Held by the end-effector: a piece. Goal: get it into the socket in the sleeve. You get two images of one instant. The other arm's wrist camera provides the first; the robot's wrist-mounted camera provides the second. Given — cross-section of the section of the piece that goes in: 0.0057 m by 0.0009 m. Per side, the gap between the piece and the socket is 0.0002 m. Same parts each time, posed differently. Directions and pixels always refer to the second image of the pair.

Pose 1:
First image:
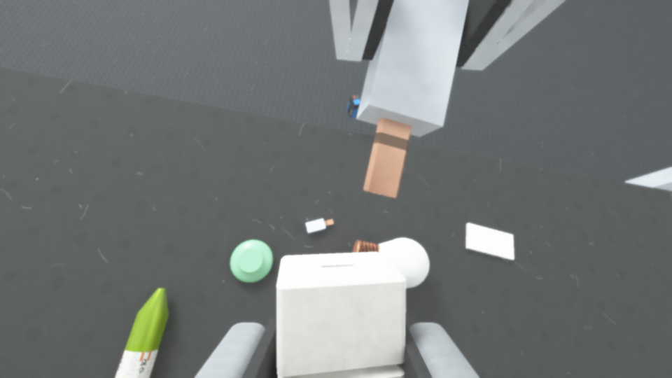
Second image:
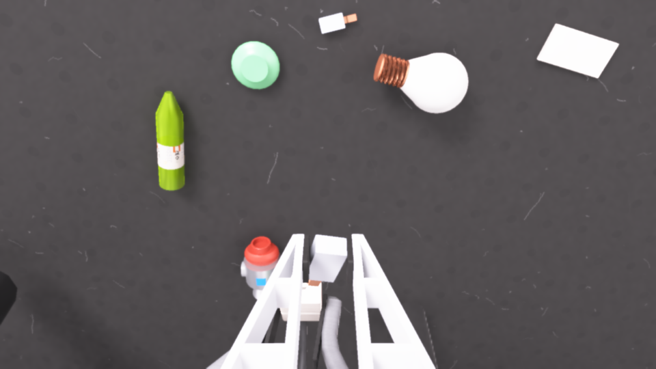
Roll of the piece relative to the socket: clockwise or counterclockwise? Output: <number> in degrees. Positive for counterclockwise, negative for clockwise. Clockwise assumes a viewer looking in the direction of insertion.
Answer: 0
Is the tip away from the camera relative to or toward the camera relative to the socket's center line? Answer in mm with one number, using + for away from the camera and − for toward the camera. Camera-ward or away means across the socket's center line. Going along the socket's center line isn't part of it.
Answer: -5
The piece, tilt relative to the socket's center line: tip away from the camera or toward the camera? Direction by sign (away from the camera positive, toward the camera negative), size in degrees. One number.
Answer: -2
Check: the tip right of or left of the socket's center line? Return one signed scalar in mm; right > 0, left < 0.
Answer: +6
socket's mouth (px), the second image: [300, 288]
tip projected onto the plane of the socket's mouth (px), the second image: [313, 296]
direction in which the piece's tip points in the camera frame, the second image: [-0.23, 0.62, 0.75]

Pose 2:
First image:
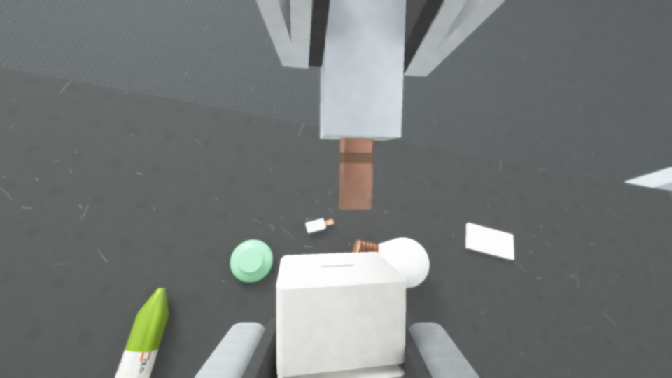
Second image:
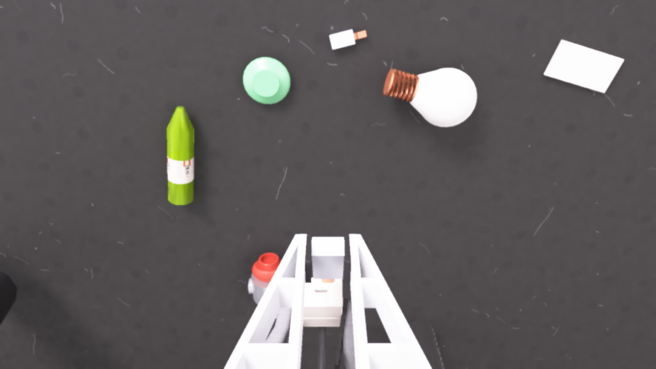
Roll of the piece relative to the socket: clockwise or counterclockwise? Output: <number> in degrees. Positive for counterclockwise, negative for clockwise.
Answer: 0
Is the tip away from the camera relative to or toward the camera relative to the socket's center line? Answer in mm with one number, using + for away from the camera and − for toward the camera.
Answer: 0
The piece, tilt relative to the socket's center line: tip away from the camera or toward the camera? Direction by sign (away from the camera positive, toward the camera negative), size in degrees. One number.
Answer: +3
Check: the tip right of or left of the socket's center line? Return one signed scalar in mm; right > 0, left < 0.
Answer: +3
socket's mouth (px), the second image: [321, 291]
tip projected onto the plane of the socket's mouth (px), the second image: [328, 291]
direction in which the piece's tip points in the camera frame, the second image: [0.00, 0.58, 0.81]
